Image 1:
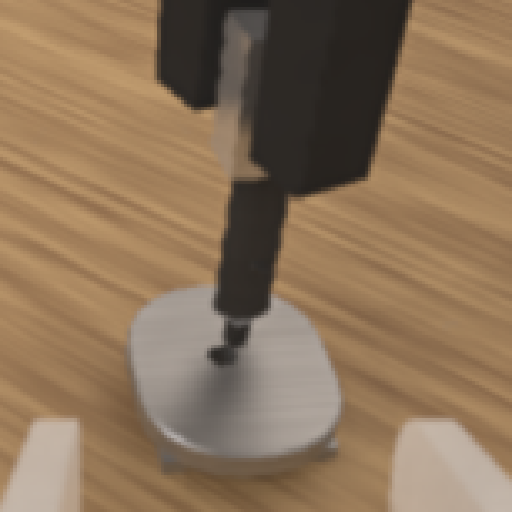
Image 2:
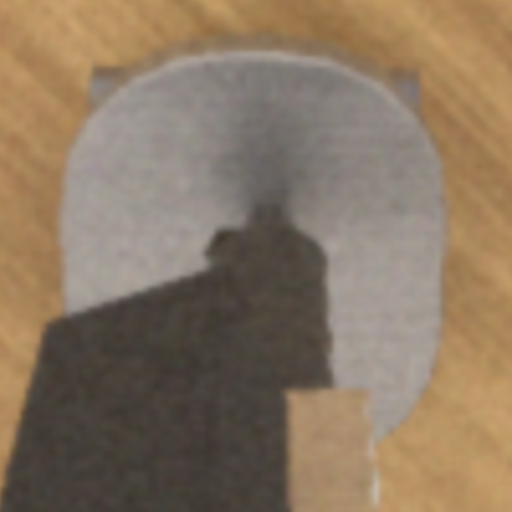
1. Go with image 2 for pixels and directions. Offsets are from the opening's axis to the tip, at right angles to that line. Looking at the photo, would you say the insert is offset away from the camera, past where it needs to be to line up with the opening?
No

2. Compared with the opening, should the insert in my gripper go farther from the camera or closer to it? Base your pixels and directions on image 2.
It should go farther from the camera.

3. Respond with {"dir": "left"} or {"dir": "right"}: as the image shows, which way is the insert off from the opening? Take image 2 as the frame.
{"dir": "right"}
